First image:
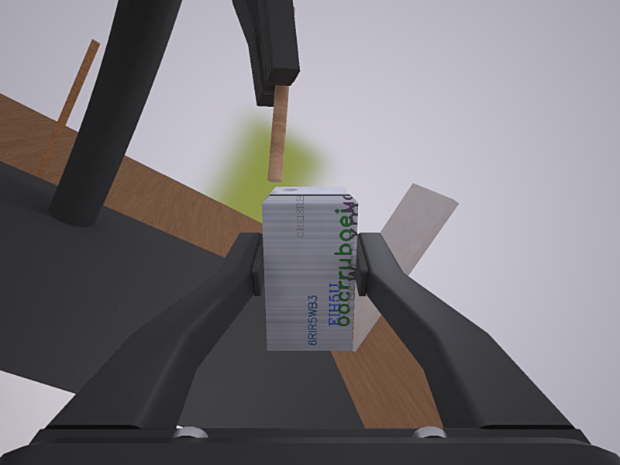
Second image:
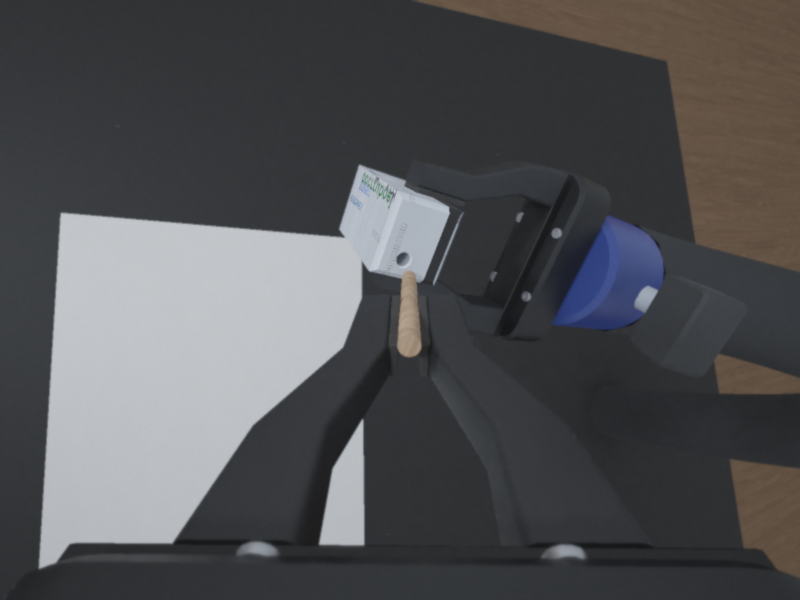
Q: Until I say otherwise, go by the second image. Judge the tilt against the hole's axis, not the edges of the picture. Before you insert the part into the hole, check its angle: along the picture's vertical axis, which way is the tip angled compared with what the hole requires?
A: Down

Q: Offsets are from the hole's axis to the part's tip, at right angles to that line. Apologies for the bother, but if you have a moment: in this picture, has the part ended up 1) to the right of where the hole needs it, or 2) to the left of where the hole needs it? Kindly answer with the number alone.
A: 1

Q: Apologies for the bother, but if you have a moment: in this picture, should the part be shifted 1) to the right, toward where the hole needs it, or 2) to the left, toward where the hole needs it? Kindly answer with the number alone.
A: 2

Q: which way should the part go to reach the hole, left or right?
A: left

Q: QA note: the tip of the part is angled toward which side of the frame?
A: Right

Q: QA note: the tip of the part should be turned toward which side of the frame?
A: Left

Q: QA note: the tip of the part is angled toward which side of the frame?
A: Right

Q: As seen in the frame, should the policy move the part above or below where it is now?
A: Above
